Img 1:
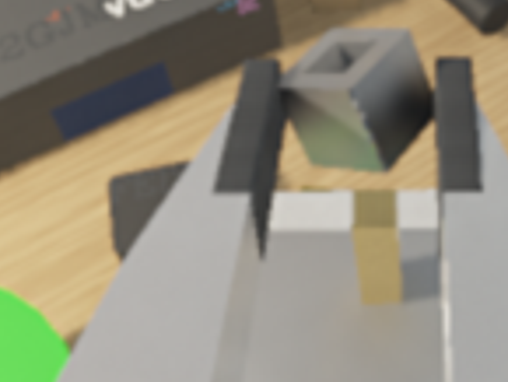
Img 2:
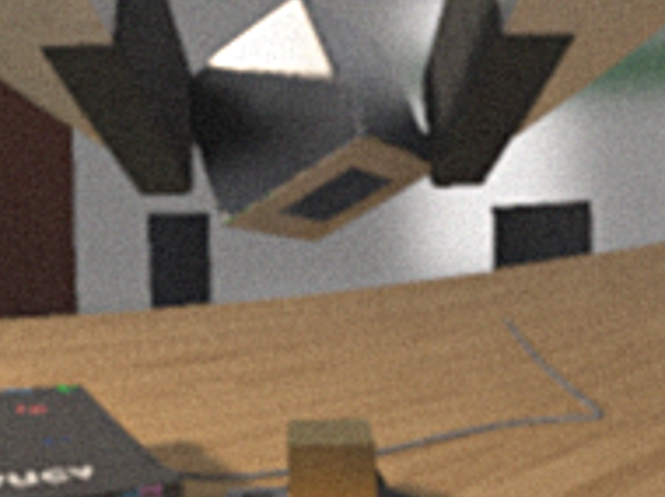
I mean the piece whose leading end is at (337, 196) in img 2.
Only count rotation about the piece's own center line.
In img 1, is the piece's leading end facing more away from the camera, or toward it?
away
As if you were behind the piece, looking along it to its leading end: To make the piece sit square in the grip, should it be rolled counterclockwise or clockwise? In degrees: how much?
counterclockwise, 34 deg
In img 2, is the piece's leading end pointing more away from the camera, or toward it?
toward
